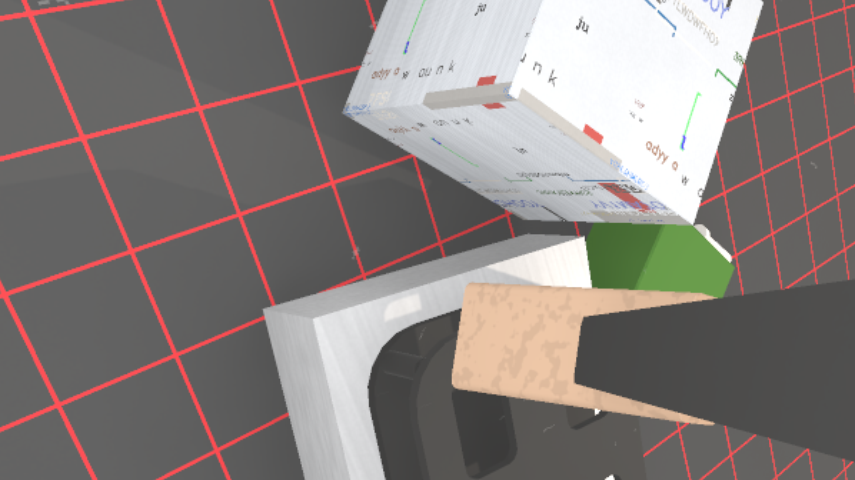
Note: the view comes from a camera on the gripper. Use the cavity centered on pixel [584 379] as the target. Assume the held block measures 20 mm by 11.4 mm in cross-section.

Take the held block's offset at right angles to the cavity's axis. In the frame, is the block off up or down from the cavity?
up
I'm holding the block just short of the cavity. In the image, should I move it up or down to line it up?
down
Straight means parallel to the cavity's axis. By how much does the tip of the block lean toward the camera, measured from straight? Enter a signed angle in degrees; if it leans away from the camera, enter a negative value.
6°
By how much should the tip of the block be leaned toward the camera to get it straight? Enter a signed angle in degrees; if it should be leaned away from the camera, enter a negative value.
-6°
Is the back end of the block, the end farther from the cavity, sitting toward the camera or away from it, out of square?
Away from it
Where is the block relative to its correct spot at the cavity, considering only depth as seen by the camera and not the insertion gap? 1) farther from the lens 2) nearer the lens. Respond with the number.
2
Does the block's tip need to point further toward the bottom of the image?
No
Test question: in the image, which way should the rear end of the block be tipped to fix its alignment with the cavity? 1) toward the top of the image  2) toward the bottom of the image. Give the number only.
2
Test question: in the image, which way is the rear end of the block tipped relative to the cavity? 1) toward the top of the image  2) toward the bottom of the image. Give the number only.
1
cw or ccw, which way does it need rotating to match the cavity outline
ccw
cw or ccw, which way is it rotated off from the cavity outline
cw
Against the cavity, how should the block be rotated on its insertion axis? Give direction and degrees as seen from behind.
Anticlockwise 25°
